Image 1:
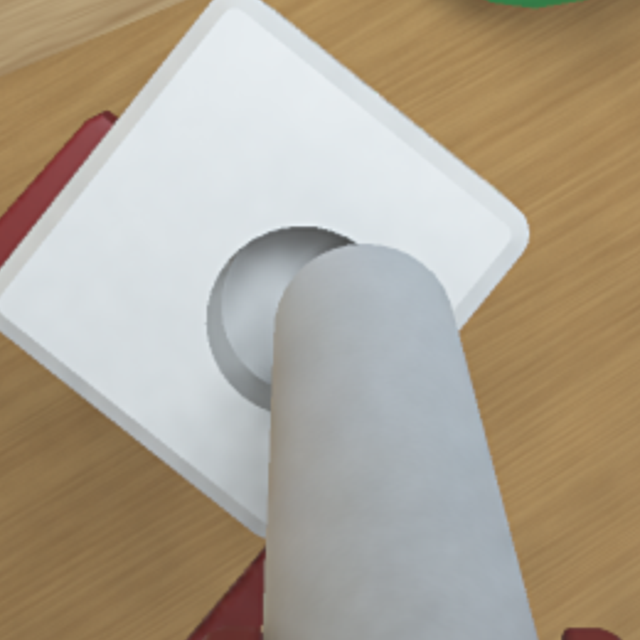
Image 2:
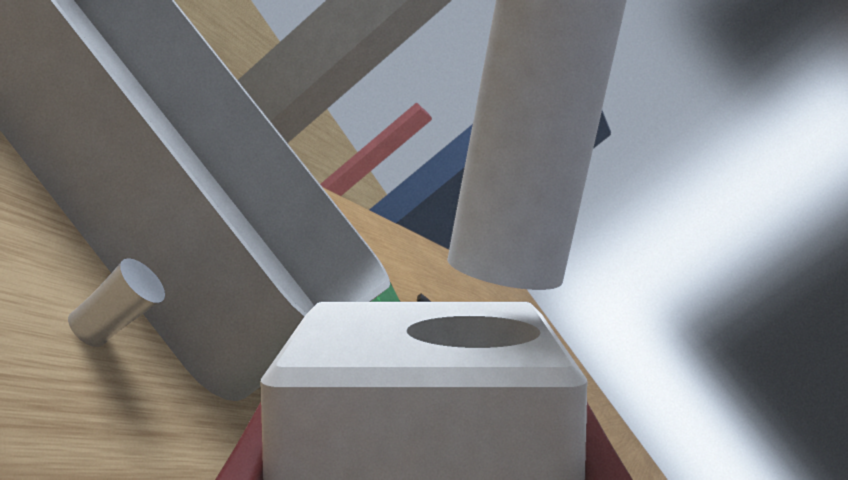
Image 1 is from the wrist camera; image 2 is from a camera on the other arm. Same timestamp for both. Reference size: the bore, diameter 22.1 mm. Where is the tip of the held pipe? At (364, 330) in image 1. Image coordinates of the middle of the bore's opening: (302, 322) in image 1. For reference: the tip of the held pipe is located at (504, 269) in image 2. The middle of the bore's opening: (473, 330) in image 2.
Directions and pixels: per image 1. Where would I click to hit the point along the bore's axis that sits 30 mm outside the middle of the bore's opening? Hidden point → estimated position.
(284, 357)
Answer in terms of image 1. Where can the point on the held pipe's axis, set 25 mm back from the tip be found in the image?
(373, 412)
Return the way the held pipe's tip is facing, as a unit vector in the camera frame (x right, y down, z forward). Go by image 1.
[-0.04, -0.29, 0.96]
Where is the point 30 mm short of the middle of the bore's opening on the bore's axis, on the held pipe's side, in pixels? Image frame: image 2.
(474, 147)
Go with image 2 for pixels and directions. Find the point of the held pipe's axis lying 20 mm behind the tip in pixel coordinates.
(528, 154)
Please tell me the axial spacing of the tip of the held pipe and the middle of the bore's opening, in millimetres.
9
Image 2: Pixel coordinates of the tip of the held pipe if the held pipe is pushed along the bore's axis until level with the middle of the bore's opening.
(504, 323)
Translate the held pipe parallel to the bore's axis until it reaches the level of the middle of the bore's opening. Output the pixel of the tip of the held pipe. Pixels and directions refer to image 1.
(366, 320)
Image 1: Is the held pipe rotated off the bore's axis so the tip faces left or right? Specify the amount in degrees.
3 degrees left
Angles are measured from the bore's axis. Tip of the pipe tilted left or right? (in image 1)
Left
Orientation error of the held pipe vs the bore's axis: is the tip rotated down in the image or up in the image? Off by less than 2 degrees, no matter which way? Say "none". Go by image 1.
up
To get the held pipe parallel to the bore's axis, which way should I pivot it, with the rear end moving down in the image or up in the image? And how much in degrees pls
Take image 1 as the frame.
11 degrees up
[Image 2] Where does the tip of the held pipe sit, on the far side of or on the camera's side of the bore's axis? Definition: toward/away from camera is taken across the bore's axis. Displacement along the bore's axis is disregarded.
far side
